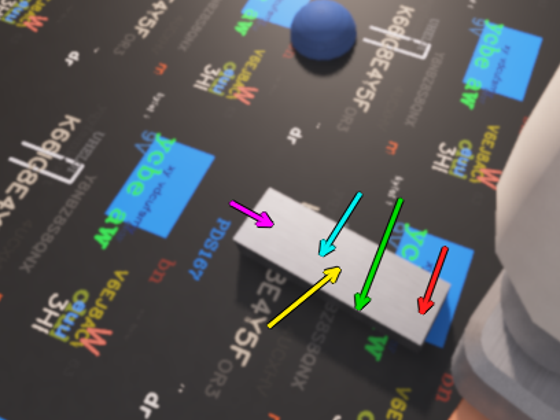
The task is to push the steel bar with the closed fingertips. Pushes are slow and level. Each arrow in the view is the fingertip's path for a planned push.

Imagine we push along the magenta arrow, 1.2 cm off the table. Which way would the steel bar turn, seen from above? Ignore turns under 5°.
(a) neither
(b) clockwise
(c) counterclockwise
a
